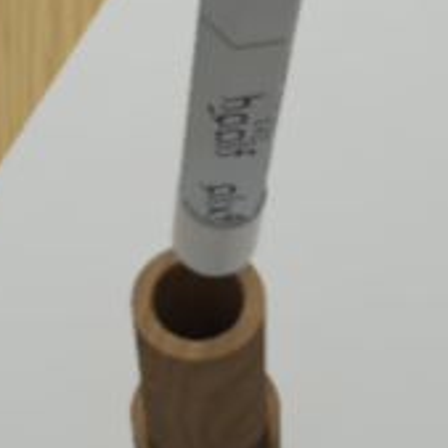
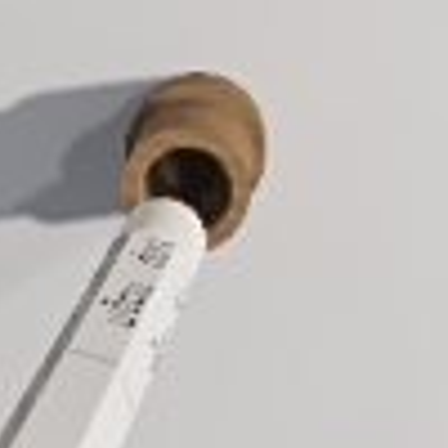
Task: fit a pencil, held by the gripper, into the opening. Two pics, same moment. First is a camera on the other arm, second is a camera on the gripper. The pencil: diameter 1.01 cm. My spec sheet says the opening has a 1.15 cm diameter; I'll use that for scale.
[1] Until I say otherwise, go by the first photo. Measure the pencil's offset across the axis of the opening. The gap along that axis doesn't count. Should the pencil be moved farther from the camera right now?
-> Yes

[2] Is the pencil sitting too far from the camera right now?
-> No

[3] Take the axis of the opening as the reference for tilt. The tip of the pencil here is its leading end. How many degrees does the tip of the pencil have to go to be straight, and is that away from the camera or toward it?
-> 6.0°, toward the camera

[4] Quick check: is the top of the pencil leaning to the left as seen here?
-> No.

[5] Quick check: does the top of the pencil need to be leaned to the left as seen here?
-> Yes.

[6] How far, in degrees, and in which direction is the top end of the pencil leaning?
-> 5.0° to the right

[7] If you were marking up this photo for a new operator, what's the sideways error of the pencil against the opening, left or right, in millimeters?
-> Right, 2.3 mm

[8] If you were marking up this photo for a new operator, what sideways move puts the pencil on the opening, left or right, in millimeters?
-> Left, 2.3 mm
